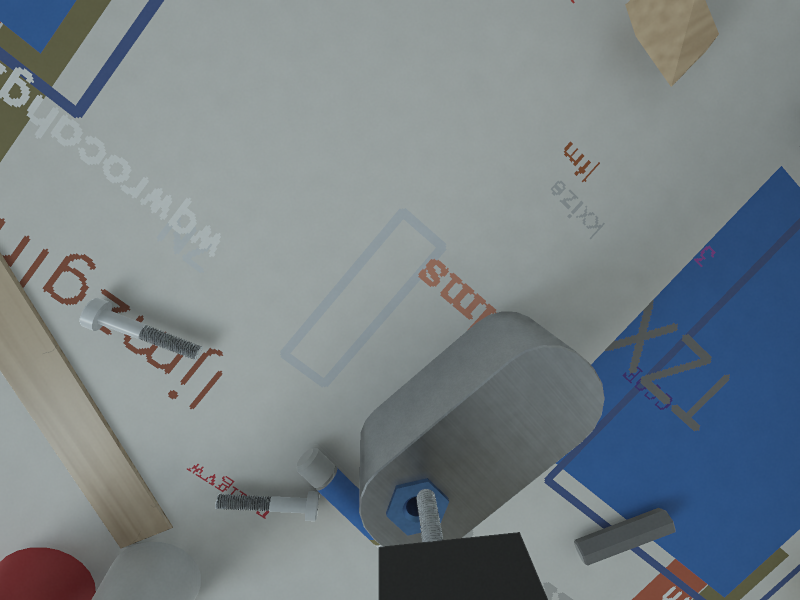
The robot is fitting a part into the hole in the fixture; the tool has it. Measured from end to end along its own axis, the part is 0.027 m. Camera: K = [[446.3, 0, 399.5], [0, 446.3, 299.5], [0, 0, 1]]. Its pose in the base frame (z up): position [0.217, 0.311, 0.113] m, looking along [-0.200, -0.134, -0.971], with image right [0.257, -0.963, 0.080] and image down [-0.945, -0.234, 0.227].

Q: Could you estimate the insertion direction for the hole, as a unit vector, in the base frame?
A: [0.00, 0.00, -1.00]
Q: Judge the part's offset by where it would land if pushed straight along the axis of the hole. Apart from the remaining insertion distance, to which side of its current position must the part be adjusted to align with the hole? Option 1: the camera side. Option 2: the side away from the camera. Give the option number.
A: 2
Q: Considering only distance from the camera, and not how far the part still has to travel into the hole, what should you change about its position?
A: Move it farther from the camera
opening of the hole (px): (417, 509)
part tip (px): (425, 496)
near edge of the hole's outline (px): (415, 499)
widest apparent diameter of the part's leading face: 19 px
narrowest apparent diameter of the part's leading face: 16 px
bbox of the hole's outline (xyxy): [406, 499, 429, 518]
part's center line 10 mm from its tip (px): (431, 532)
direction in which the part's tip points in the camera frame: [-0.05, -0.23, 0.97]
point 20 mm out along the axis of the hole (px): (431, 586)
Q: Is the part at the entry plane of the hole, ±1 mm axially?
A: no
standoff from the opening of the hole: 3.4 mm
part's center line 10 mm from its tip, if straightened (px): (433, 531)
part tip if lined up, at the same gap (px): (419, 520)
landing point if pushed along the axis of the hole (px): (423, 486)
